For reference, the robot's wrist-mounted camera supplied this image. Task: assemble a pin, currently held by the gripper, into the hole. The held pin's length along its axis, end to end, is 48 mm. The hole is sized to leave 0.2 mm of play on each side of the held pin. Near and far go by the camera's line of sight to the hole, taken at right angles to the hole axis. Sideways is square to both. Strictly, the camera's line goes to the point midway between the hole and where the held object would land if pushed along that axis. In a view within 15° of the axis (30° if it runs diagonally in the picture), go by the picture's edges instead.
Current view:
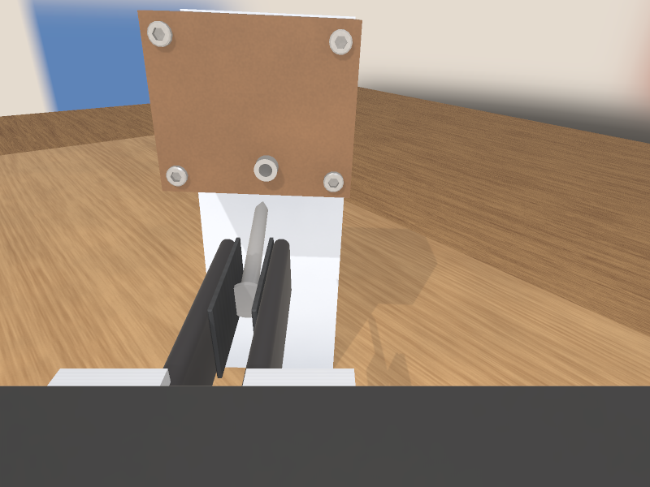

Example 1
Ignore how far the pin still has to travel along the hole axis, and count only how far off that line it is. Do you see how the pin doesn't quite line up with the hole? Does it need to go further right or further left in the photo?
It needs to go further left.
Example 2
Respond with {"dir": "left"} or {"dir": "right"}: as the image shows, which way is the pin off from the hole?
{"dir": "right"}
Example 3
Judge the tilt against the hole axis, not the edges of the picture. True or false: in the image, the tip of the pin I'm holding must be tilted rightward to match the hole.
True
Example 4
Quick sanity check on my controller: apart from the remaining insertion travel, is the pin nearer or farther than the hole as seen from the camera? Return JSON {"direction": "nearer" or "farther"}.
{"direction": "farther"}
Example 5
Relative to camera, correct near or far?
Near
